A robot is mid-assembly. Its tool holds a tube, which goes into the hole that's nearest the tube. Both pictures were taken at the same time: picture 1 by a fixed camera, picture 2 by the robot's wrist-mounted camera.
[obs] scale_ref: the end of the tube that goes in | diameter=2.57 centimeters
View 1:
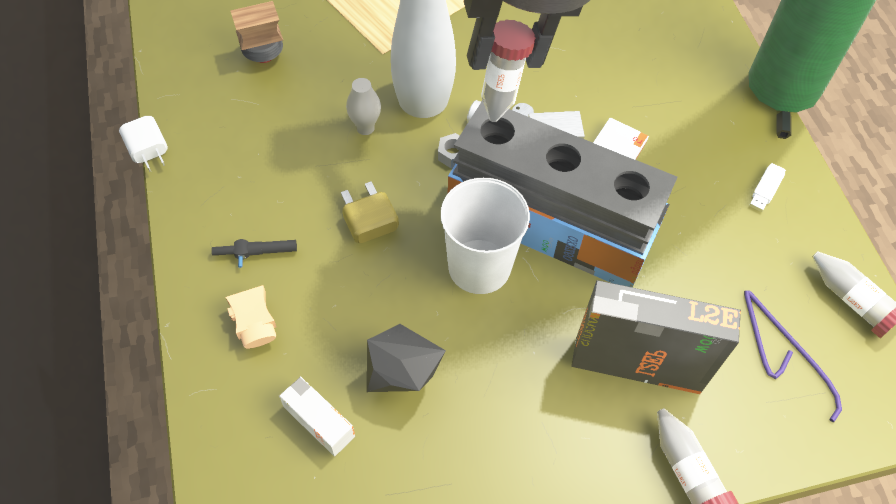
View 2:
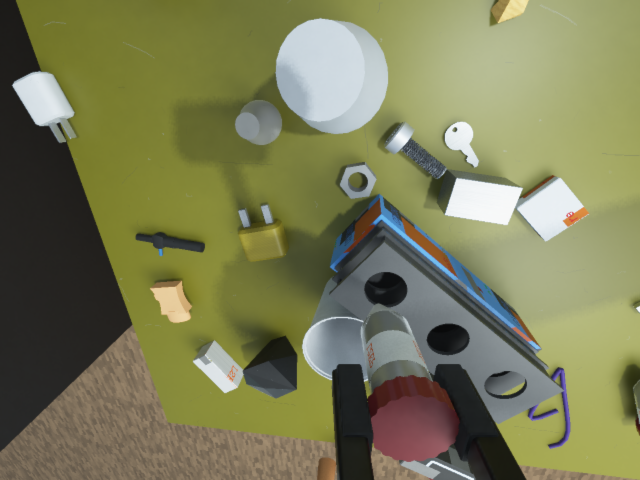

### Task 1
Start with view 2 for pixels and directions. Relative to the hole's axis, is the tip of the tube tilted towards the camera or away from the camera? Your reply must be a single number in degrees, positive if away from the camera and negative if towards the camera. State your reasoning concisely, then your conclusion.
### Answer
If it were straight, the tube would be seen about 36° from end-on
It's seen about 32° from end-on
Its back end leans 36 - 32 = 4° towards the camera, so its tip points away from the camera
=> 4
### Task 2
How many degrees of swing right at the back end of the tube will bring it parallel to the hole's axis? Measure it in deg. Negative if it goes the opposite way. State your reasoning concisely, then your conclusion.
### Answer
Tip at (378, 308)
50 mm back along its center line: (395, 367)
If it were straight, that would be at (381, 373)
The difference has a component of 14.6 px right
At about 2.27 px/mm, that's 14.6 / 2.27 = 6.4 mm
Its back end leans asin(6.4 / 50) = 7° that way, so its tip points left
=> -7
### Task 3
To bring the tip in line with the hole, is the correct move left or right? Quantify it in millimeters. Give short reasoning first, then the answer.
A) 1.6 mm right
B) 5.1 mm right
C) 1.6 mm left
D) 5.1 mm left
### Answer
Tip at (378, 308), hole at (385, 290)
Gap along the axis ≈ 17.5 mm
Pushed straight in, it lands at (377, 292)
Its miss has a component of 8.1 px left
Scale that way ≈ 1.59 px/mm
Offset = 8.1 / 1.59 = 5.1 mm
=> B
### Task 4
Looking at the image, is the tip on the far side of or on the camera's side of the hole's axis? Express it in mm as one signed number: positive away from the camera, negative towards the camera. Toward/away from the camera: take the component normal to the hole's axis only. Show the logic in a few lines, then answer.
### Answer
View 2: tip at (378, 308), hole at (385, 290)
View 1: tip at (493, 119), hole at (497, 130)
Let g be the gap along the axis, d the offset away from view 2's camera, and s the offset to the right in view 2
s ≈ -5.1 mm
In view 2 it looks 10.4 mm out along the axis: 0.54 g + 0.84 d + 0.02 s = 10.4
In view 1 it looks 8.3 mm out along the axis: 0.62 g - 0.7 d + 0.35 s = 8.3
Solving: g = 17.6 mm, d = 1.2 mm
=> 1.2
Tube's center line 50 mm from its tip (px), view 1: (504, 69)
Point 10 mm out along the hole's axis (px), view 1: (498, 122)
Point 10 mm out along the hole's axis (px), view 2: (386, 299)
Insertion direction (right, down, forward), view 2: [0.15, -0.42, 0.89]
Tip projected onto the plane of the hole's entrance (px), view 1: (491, 133)
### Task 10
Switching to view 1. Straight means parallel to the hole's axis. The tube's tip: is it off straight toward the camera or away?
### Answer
Toward, by 7°.
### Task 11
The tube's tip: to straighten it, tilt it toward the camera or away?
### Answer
Away, by 7°.
